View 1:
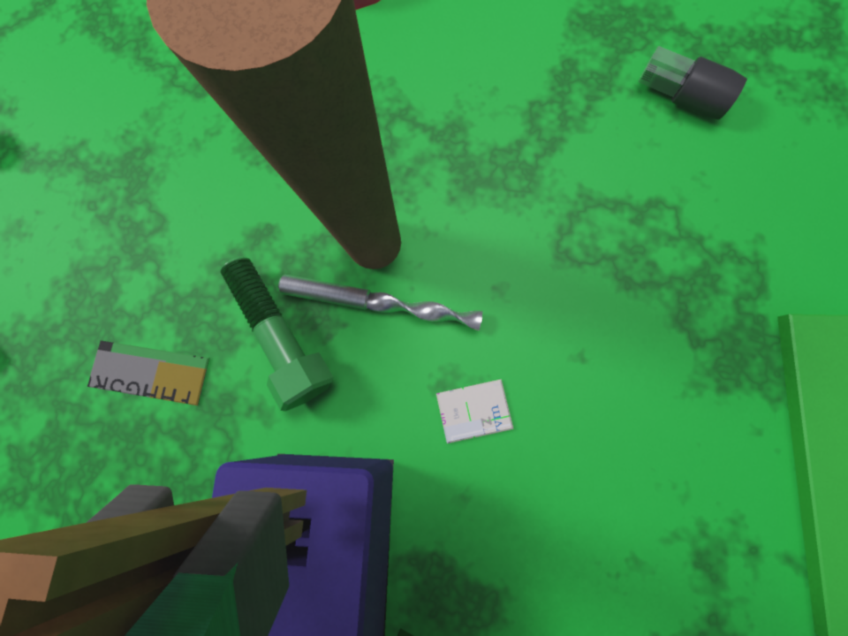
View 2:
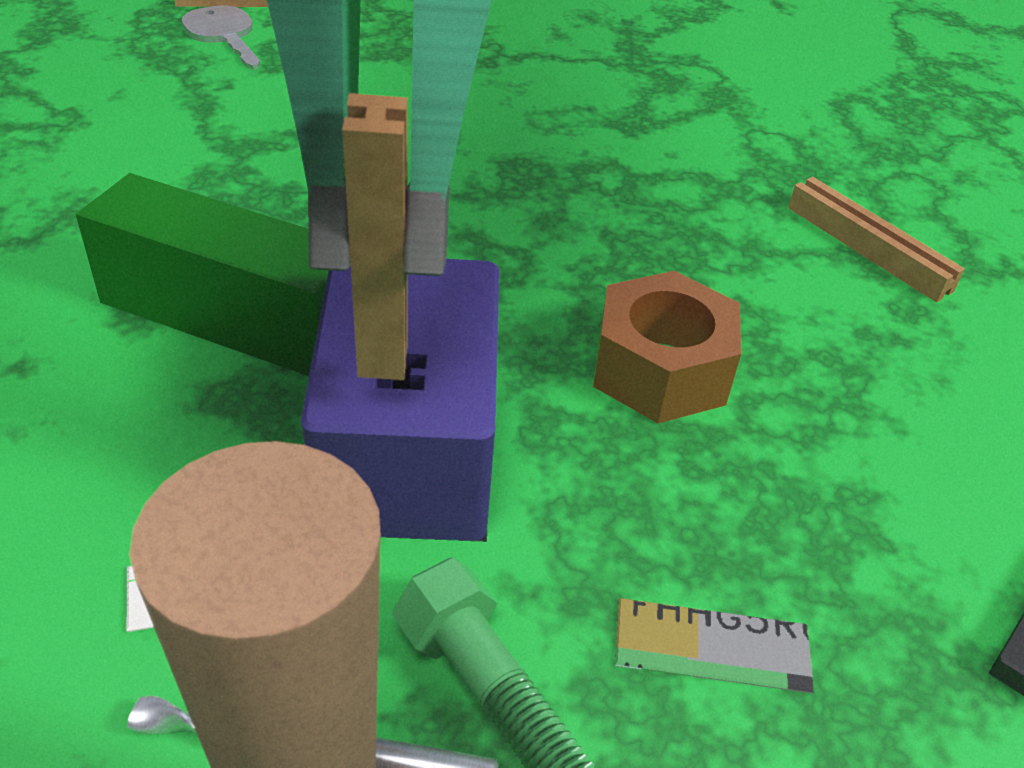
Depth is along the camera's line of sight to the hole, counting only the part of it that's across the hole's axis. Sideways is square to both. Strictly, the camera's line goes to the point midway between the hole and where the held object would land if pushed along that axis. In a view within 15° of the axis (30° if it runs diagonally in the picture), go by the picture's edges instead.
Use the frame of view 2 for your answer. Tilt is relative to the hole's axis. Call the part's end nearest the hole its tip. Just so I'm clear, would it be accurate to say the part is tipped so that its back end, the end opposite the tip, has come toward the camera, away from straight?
Yes
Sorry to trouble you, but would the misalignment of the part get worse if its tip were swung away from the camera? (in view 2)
Yes
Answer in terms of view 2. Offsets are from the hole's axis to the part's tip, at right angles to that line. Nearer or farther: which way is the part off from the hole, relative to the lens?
Nearer
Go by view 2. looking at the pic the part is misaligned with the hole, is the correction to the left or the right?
to the right
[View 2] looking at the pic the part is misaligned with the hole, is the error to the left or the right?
to the left
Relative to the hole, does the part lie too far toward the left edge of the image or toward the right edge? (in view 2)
It lies too far toward the left edge.
